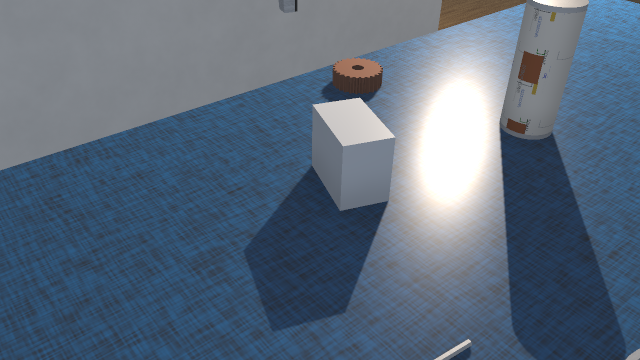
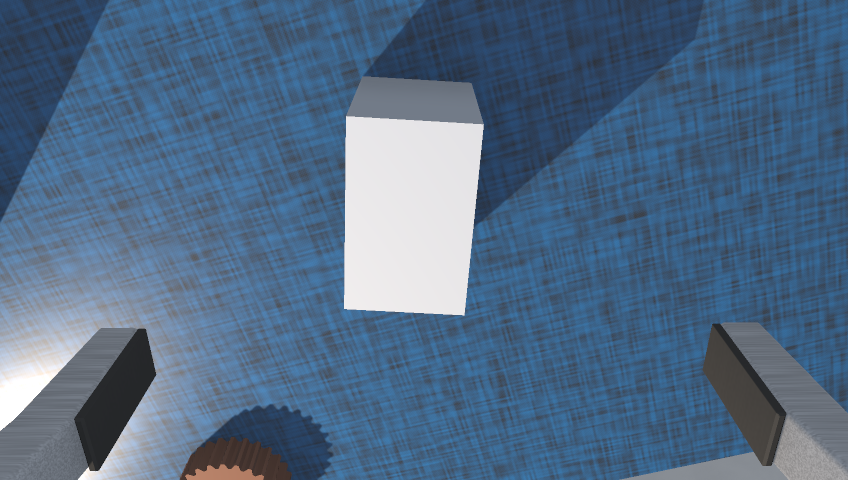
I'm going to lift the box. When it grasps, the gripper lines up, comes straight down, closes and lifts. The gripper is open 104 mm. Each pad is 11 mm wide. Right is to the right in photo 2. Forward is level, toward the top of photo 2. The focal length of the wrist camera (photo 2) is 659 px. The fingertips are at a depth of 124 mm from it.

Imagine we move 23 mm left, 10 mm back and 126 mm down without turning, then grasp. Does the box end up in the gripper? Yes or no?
Yes

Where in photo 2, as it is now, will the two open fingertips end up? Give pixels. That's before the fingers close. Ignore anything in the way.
(223, 174) and (506, 172)

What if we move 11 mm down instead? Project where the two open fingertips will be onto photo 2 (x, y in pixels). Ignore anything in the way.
(171, 320) and (686, 316)

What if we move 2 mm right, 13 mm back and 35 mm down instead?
(223, 310) and (649, 306)

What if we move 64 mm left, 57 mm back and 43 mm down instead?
(17, 429) and (383, 426)

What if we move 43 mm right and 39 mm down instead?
(388, 257) and (820, 253)

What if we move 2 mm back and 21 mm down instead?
(189, 301) and (667, 296)

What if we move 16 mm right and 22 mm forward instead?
(222, 244) and (824, 238)

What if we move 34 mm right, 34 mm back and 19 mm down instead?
(350, 424) and (793, 421)
